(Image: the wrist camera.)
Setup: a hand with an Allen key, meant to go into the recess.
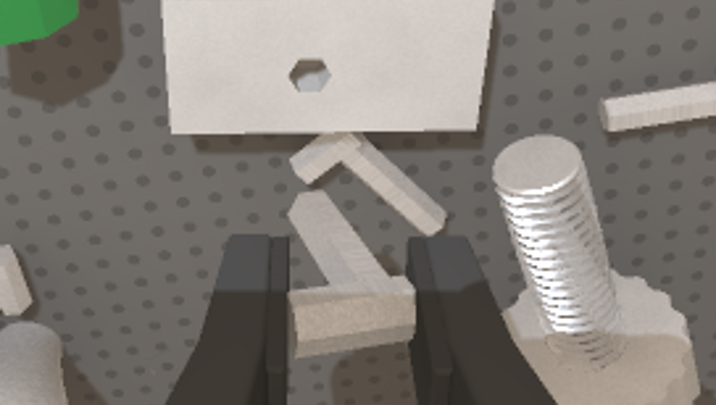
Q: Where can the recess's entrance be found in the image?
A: x=309, y=75
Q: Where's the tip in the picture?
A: x=310, y=210
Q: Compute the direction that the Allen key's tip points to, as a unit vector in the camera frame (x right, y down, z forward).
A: [-0.24, -0.25, 0.94]
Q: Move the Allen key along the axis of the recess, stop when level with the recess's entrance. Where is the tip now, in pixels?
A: x=299, y=87
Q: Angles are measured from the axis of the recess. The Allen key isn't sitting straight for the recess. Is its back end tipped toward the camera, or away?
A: Toward
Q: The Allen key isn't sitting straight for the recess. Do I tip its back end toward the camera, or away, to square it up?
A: Away
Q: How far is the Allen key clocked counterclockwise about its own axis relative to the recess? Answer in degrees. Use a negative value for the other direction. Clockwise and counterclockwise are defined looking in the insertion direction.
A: 0
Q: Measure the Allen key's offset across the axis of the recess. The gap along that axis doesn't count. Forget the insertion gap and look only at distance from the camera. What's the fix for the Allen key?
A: Move it toward the camera.
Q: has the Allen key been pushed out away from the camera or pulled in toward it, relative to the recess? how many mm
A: pushed out away from the camera, 2.6 mm
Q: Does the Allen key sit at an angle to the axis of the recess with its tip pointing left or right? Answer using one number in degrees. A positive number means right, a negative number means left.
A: -13
